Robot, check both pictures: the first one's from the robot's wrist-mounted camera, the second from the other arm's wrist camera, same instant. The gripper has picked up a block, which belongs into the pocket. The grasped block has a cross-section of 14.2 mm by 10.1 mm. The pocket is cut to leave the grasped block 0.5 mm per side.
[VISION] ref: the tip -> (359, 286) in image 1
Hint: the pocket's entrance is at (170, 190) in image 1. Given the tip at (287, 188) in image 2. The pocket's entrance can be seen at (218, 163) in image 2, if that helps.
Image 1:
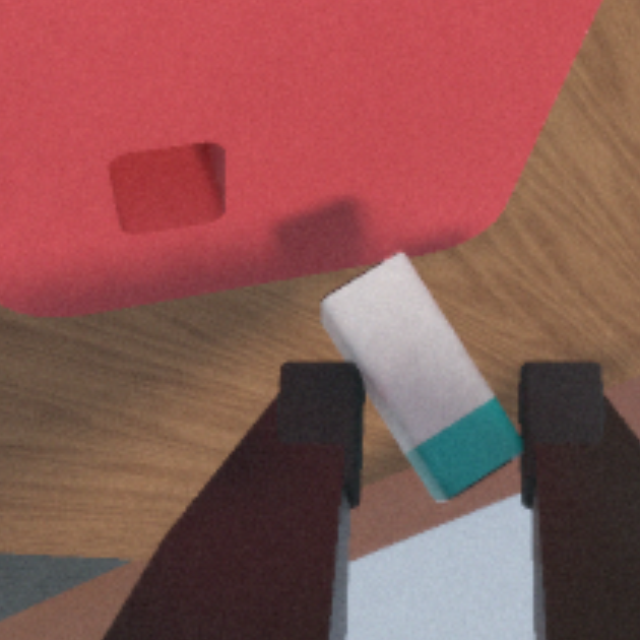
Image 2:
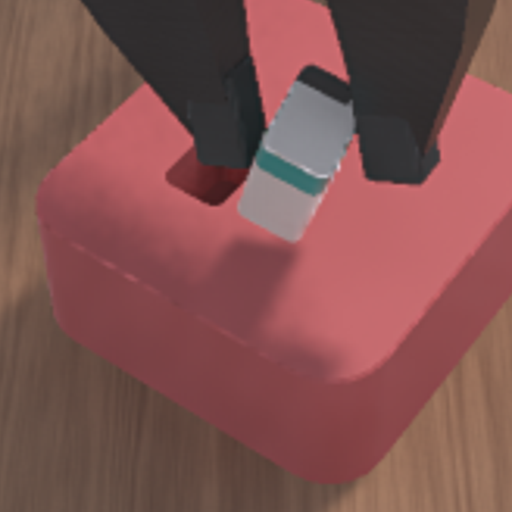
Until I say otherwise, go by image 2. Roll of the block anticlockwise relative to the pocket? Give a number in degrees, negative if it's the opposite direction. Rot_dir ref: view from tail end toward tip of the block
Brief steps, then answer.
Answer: Across its tip, its midline runs from (255, 172) to (318, 205)
Matched to the pocket, that would run from (259, 167) to (315, 210)
So it's rolled about 10° anticlockwise
Final answer: 10

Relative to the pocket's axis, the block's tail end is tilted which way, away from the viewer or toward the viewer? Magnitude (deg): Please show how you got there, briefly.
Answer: Tip at (287, 188)
20 mm back along its center line: (311, 132)
If it were straight, that would be at (286, 89)
The difference has a component of 36.6 px toward the viewer
At about 5.42 px/mm, that's 36.6 / 5.42 = 6.8 mm
Its tail end leans asin(6.8 / 20) = 20° that way, so its tip points away from the viewer
Final answer: 20° toward

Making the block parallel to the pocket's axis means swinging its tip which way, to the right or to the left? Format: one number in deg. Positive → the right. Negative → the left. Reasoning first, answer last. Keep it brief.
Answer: Tip at (287, 188)
20 mm back along its center line: (311, 132)
If it were straight, that would be at (286, 89)
The difference has a component of 23.0 px to the right
At about 7.53 px/mm, that's 23.0 / 7.53 = 3.1 mm
Its tail end leans asin(3.1 / 20) = 9° that way, so its tip points to the left
Final answer: 9

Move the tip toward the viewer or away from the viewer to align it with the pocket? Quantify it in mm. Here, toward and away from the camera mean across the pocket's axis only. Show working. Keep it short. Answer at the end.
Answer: Image 2: tip at (287, 188), pocket at (218, 163)
Image 1: tip at (359, 286), pocket at (170, 190)
Let g be the gap along the axis, d the offset away from image 2's camera, and s the offset to the right in image 2
s ≈ 10.0 mm
In image 2 it looks -4.1 mm out along the axis: 0.67 g + 0.74 d - 0.02 s = -4.1
In image 1 it looks 13.4 mm out along the axis: 0.86 g - 0.43 d - 0.28 s = 13.4
Solving: g = 11.2 mm, d = -15.4 mm
Final answer: 15.4 mm away
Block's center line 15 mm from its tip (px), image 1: (433, 403)
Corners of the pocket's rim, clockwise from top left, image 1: (105, 155), (225, 139), (225, 220), (121, 237)
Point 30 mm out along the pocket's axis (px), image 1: (241, 468)
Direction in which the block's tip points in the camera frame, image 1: [-0.54, -0.84, -0.03]
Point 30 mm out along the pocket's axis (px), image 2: (210, 20)
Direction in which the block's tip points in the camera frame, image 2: [-0.13, 0.42, 0.90]
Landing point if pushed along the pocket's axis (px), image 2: (288, 239)
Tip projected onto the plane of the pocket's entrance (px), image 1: (332, 196)
